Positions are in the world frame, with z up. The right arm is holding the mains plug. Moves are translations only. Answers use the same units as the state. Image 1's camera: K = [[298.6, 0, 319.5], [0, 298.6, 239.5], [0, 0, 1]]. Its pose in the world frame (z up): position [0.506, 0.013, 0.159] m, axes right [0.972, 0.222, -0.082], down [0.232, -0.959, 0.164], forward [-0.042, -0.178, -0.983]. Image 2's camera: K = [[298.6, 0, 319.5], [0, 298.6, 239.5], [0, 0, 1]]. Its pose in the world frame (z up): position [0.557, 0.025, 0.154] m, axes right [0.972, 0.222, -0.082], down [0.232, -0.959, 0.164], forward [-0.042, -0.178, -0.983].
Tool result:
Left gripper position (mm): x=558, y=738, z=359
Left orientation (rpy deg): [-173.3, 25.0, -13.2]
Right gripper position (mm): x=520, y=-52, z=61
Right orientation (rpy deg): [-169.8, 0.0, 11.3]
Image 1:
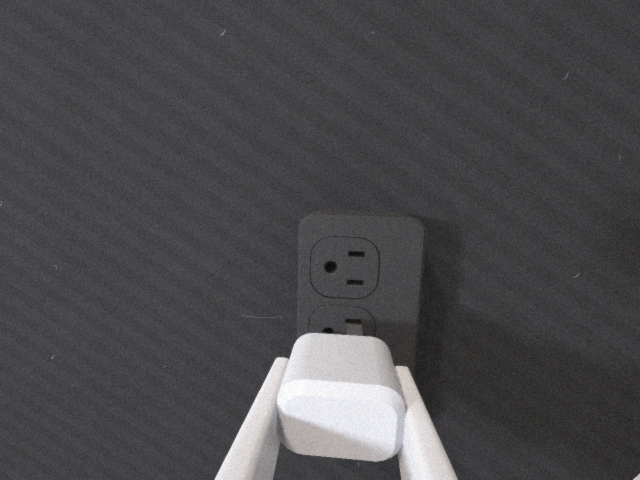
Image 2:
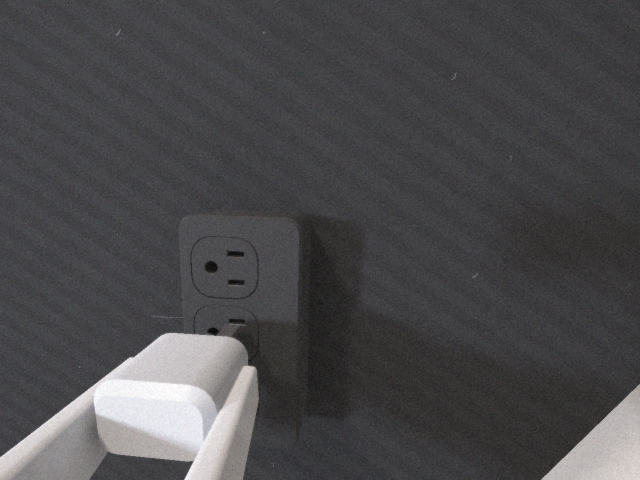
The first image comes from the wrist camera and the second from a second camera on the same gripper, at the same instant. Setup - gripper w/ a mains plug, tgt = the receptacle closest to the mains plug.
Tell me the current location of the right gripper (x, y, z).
x=520, y=-52, z=61
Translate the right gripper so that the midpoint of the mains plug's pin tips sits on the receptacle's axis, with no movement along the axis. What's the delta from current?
x=0, y=0, z=0
